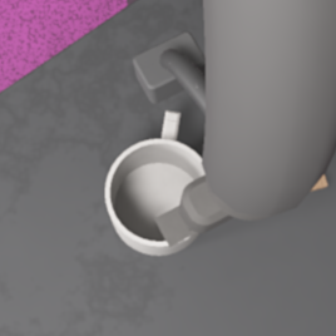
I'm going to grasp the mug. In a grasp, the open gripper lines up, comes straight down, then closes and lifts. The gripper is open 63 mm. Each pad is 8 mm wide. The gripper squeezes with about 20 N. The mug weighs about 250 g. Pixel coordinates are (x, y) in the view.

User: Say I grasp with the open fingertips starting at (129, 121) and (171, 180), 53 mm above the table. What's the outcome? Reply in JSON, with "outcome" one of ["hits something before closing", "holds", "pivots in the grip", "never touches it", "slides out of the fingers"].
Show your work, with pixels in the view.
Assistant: Way in: clear.
The fingers overlap it by 37 mm from their tips.
Width at the pads: 7 mm
Once gripped, the pads press on it about 5° from head-on.
Weight: about 250 g
Center of mass: (160, 194), 37 mm horizontally from the middle of where it's gripped
The pads can hold that.
Answer: {"outcome": "holds"}
